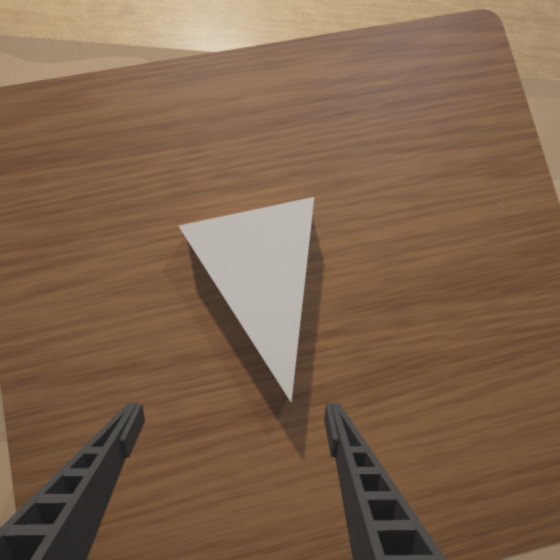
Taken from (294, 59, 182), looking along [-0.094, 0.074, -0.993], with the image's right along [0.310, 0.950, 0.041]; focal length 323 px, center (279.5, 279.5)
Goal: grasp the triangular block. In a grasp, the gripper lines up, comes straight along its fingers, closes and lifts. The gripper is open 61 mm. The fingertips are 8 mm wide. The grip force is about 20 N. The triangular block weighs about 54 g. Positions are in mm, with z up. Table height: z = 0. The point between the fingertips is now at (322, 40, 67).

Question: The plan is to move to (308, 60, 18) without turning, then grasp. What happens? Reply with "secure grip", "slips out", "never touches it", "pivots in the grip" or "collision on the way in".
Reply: slips out

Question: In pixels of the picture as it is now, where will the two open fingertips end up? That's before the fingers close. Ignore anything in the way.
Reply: (214, 342) and (335, 343)

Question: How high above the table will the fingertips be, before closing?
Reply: 18 mm

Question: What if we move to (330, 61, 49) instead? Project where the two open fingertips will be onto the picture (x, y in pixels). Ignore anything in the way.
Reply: (220, 401) and (373, 401)

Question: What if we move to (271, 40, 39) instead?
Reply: (137, 278) and (276, 280)
